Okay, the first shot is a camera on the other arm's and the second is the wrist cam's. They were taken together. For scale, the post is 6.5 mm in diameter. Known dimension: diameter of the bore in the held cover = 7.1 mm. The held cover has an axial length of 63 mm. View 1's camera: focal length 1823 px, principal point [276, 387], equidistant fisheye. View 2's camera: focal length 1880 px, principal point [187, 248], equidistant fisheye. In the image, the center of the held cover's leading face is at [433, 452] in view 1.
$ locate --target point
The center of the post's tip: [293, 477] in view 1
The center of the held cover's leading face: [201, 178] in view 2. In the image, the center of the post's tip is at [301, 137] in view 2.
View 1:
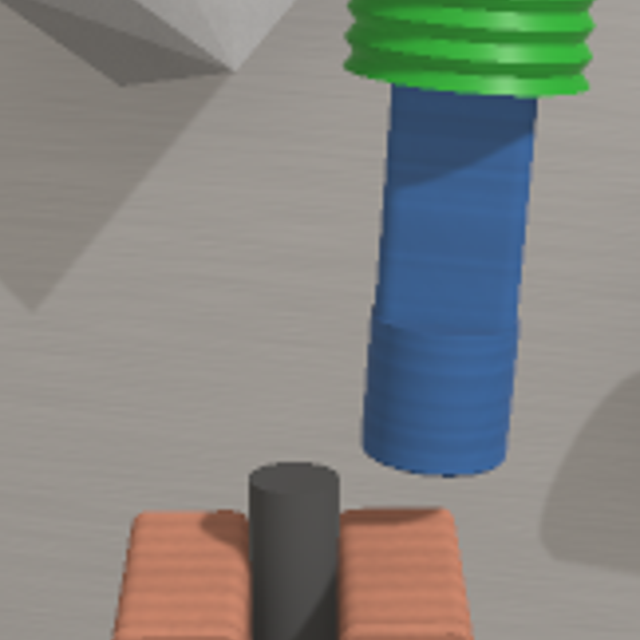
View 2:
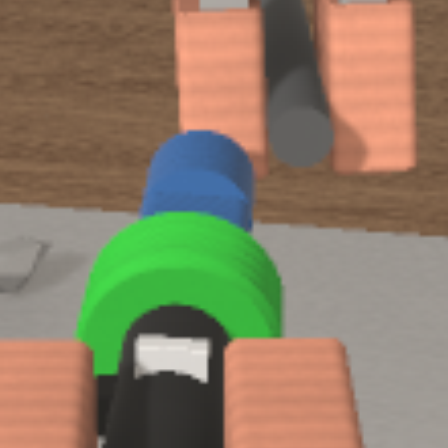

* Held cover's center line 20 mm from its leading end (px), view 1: [456, 187]
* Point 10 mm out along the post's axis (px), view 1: [292, 344]
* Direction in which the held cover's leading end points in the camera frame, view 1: [-0.06, 0.95, 0.30]
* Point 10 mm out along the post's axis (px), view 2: [308, 175]
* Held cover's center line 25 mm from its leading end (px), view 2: [187, 286]
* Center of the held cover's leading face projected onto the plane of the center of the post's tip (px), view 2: [201, 176]
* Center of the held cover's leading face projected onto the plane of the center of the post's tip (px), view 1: [432, 459]
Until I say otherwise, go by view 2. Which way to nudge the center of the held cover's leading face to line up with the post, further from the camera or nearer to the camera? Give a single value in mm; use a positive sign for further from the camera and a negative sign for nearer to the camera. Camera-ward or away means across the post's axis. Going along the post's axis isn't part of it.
-3.0
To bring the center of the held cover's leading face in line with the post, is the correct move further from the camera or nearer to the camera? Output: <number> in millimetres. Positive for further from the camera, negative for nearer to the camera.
-3.0
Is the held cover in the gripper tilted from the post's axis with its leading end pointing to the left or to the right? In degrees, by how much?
4.0° right
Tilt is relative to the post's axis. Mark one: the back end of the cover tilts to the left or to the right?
left
